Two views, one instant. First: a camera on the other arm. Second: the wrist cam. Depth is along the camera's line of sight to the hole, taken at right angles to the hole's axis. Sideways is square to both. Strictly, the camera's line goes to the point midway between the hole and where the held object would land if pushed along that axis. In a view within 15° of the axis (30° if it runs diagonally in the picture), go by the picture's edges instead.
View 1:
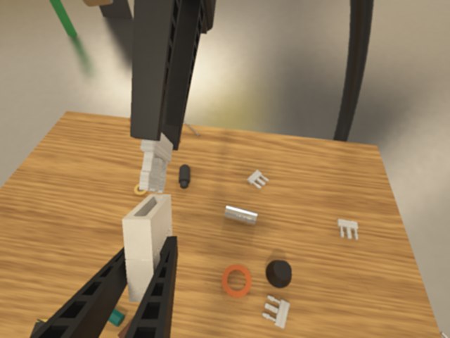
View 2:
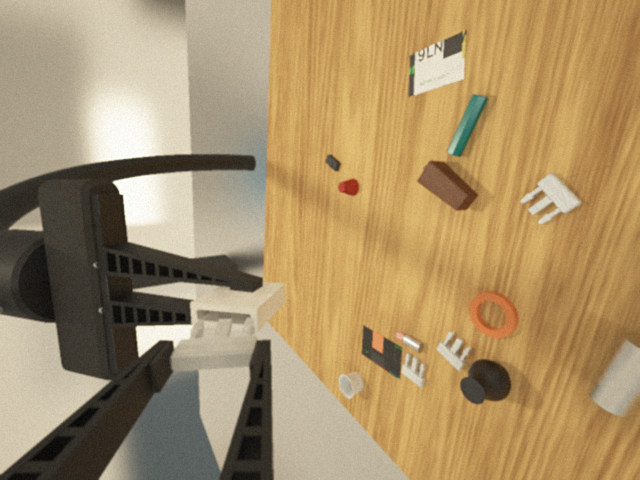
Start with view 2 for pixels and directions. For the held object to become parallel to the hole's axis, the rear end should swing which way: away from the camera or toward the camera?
away
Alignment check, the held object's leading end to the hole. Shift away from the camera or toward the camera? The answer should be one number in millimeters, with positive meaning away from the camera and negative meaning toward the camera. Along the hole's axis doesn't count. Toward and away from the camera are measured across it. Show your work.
View 2: leading end at x=225, y=322, hole at x=223, y=317
View 1: leading end at x=152, y=191, hole at x=150, y=204
Let g be the gap along the axis, d the offset away from view 2's camera, and s the offset downward in view 2
s ≈ 3.2 mm
In view 2 it looks 0.8 mm out along the axis: 0.6 g + 0.8 d - 0.01 s = 0.8
In view 1 it looks 7.7 mm out along the axis: 0.94 g - 0.31 d + 0.11 s = 7.7
Solving: g = 6.5 mm, d = -3.9 mm
Answer: 3.9
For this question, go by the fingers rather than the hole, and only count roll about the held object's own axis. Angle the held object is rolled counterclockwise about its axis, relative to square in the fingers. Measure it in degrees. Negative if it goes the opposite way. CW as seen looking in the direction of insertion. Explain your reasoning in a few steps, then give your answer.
Across its leading end, its midline runs from x=197, y=323 to x=253, y=321
Square in the fingers, that would run from x=197, y=324 to x=253, y=321
So it's rolled about 1° clockwise
Answer: -1
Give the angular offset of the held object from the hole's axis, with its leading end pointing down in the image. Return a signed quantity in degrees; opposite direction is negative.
-16
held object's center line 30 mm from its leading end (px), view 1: x=159, y=143
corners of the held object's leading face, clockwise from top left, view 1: x=138, y=189, x=147, y=190, x=163, y=193, x=156, y=192
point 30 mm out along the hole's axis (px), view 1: x=147, y=153
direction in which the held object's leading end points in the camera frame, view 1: [-0.09, 0.98, -0.16]
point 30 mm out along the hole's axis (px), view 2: x=190, y=342
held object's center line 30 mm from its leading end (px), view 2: x=215, y=355
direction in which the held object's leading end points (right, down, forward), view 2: [-0.14, -0.23, 0.96]
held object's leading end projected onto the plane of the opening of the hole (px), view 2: x=231, y=318
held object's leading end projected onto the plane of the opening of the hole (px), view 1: x=153, y=201
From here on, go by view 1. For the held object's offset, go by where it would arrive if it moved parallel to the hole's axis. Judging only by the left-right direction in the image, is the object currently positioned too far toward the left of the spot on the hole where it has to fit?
No
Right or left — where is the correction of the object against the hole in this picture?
Left
